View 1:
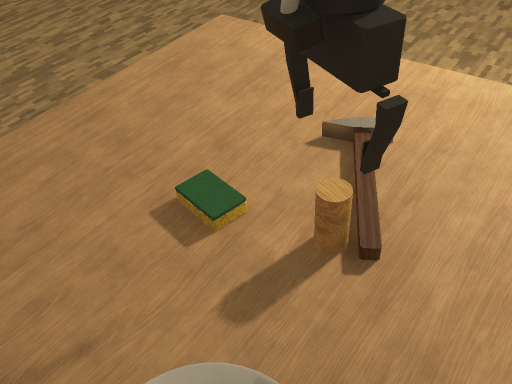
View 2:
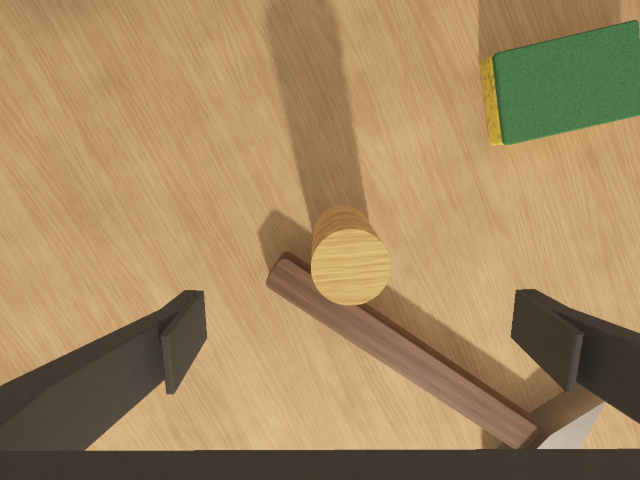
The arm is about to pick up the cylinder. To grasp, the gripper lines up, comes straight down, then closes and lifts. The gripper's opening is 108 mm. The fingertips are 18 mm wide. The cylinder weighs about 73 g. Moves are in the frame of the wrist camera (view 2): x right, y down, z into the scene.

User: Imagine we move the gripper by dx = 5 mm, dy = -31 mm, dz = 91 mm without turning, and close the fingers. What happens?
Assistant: It's held firmly, and lifts cleanly.

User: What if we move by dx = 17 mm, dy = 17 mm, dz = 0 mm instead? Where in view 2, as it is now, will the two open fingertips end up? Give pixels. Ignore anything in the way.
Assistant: (254, 362) and (560, 361)

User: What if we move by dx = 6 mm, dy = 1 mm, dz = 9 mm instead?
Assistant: (227, 313) and (515, 311)

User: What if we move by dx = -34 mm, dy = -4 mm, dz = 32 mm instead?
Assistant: (148, 290) and (399, 289)

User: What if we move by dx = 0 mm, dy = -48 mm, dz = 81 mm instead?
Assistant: (247, 200) and (442, 199)
